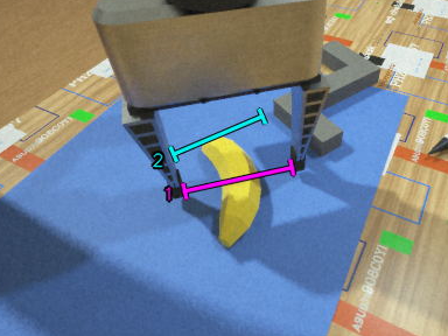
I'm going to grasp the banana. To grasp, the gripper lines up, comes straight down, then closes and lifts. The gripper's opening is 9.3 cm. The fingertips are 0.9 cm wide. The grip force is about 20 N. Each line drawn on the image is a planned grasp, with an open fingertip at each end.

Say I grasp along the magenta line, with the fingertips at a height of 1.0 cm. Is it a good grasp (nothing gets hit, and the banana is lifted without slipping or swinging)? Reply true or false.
true
